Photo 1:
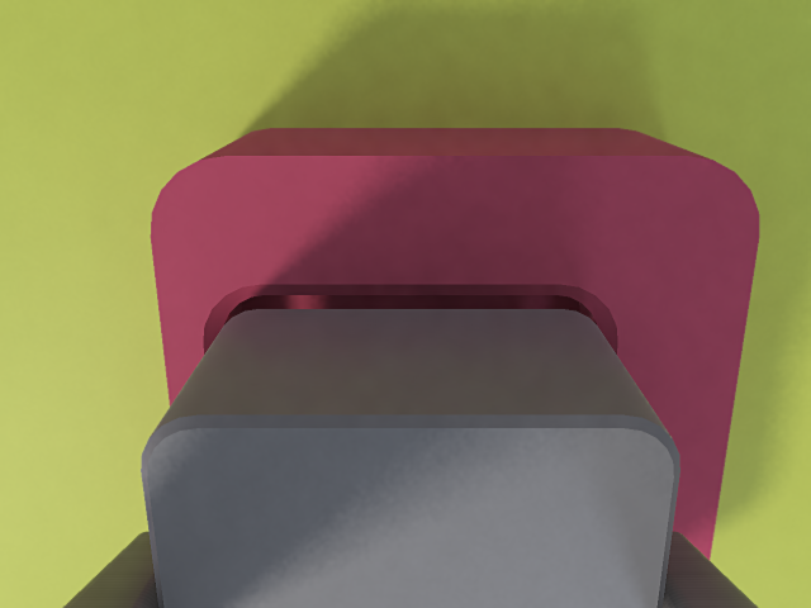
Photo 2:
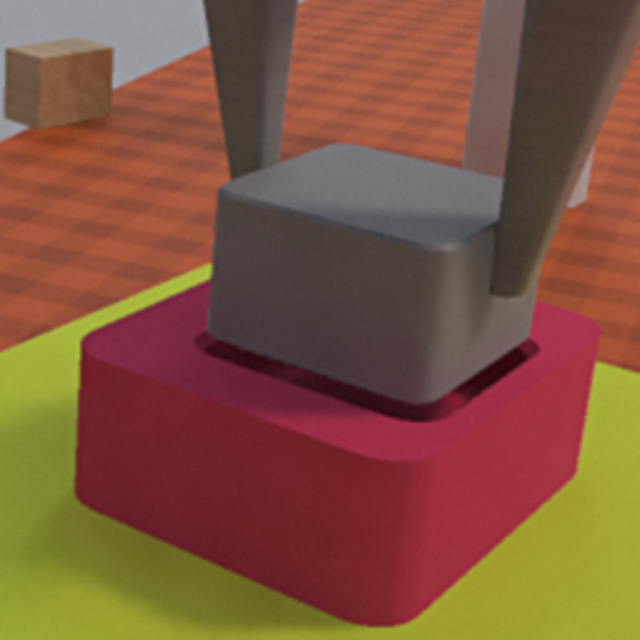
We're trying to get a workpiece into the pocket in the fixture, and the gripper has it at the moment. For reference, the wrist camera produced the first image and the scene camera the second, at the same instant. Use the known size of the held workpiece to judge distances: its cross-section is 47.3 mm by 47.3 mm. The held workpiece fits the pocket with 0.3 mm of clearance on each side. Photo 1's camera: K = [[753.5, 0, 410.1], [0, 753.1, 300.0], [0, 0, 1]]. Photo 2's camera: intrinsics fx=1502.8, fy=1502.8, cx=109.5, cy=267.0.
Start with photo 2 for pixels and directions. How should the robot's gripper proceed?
It's lined up and straight, so slide it straight in.
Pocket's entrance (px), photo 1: [410, 470]
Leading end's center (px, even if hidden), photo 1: [410, 477]
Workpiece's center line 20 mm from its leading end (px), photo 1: [410, 580]
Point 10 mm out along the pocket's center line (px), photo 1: [410, 515]
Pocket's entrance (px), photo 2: [368, 343]
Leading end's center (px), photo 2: [368, 335]
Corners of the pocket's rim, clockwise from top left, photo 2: [191, 344], [323, 280], [539, 343], [423, 423]
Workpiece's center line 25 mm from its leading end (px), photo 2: [383, 209]
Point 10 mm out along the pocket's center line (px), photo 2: [373, 294]
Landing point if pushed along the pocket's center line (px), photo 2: [367, 344]
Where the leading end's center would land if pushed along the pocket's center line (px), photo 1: [410, 469]
